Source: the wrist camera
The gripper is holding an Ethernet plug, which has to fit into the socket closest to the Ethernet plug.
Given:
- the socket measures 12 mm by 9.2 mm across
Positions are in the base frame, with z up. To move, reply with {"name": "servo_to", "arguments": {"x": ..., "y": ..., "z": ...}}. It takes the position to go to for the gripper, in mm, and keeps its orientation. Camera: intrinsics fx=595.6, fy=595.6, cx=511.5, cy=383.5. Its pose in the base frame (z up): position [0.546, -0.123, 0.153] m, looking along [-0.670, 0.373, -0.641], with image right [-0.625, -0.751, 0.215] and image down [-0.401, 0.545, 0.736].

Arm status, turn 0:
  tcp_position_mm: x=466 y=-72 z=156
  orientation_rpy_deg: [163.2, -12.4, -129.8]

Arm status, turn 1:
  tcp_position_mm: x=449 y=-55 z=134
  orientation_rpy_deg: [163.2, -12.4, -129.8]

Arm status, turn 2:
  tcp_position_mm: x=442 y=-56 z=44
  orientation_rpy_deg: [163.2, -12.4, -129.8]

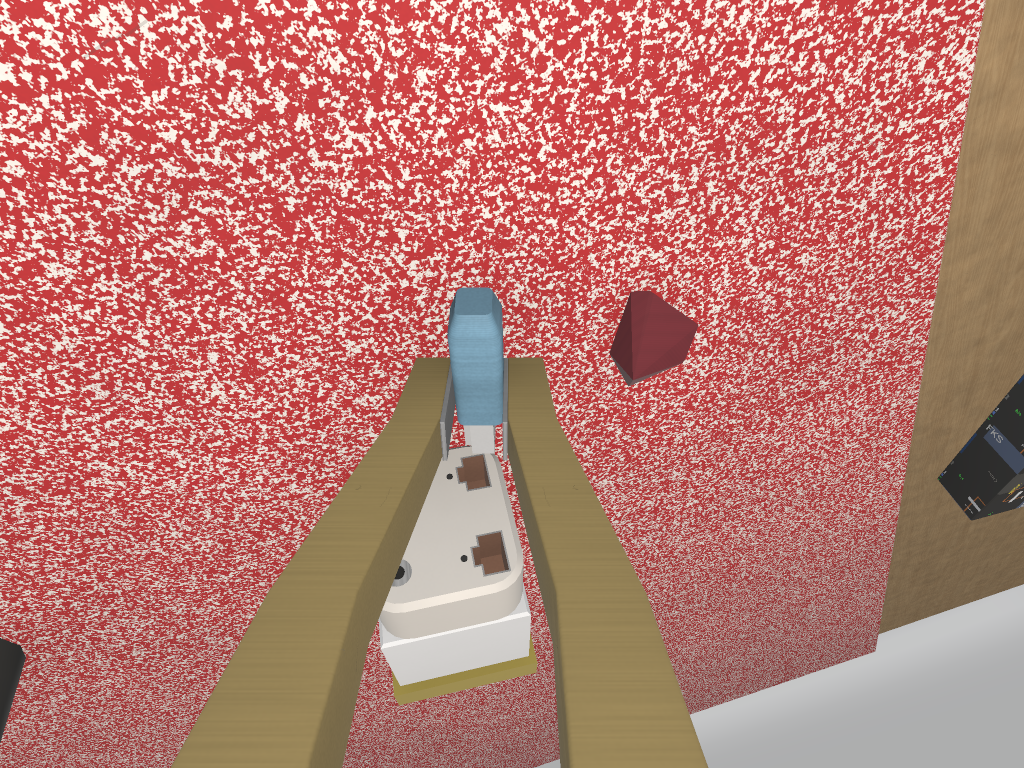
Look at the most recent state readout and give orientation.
[163.2, -12.4, -129.8]
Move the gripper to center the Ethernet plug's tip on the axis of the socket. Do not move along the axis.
{"name": "servo_to", "arguments": {"x": 444, "y": -53, "z": 45}}
